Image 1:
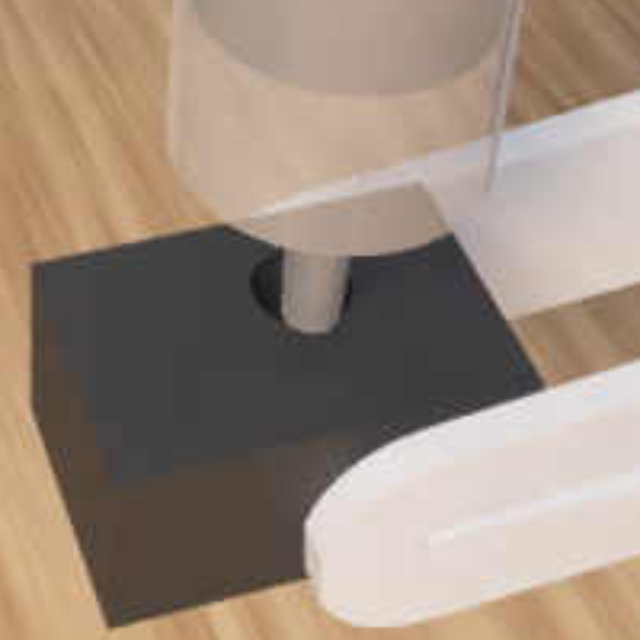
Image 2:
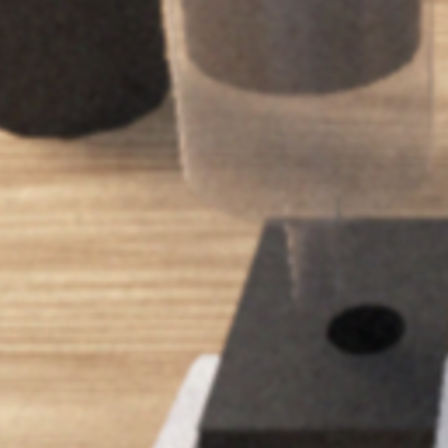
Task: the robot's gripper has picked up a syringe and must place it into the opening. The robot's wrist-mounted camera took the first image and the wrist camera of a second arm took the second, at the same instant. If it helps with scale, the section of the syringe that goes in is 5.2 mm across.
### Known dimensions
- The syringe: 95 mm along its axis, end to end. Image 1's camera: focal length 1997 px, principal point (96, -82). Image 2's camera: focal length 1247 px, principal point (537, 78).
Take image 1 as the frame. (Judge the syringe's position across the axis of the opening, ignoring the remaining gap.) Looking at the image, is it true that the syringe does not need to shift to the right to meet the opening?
Yes
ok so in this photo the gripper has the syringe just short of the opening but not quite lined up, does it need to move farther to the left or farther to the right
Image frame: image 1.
farther to the left
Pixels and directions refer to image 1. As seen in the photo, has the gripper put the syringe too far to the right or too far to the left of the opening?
It has put it too far to the right.
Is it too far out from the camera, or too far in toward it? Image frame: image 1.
Too far in toward the camera, 5 mm.
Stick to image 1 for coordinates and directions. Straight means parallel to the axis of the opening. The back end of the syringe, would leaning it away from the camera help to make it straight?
No
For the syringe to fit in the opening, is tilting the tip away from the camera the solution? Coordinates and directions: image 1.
Yes
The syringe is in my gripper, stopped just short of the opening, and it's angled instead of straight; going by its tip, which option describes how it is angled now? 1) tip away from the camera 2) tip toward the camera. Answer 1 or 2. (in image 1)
2
